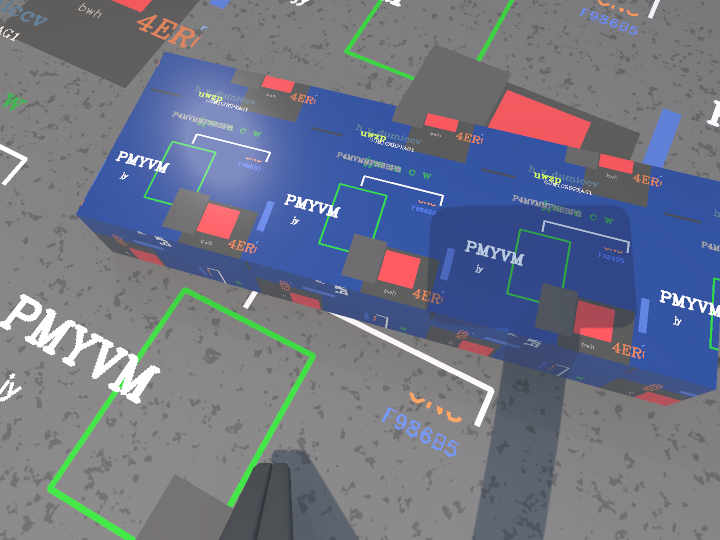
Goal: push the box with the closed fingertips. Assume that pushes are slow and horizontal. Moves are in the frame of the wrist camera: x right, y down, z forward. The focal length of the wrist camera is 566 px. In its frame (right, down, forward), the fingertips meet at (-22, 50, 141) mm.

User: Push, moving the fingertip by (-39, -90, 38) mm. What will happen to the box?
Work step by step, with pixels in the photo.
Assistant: The push goes from (273, 469) to (168, 142).
In the photo, it goes mostly up.
The center of mass is at (401, 219).
The push's line passes left of the center of mass.
Pushing up, left of the center of mass, turns it clockwise.
Answer: It slides, and turns clockwise by about 20° (seen from above).
